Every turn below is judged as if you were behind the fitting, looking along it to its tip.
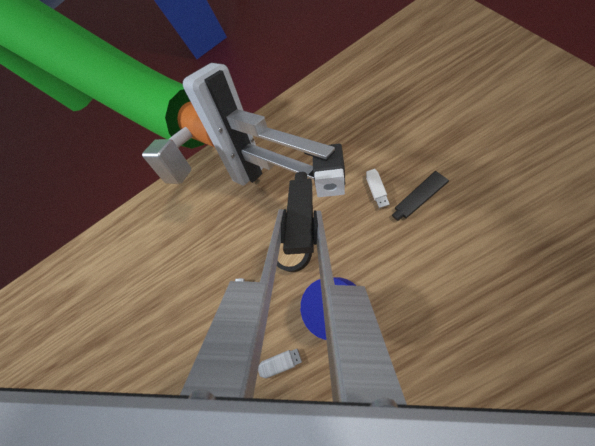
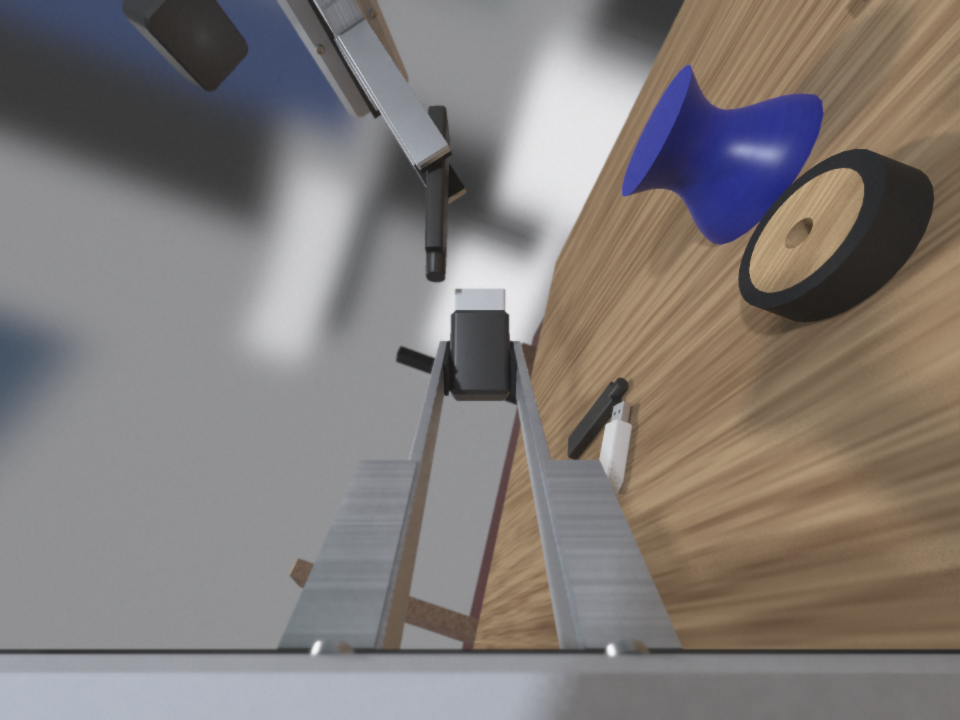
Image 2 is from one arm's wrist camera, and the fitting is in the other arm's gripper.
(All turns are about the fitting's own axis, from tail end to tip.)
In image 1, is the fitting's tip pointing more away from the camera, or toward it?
Away
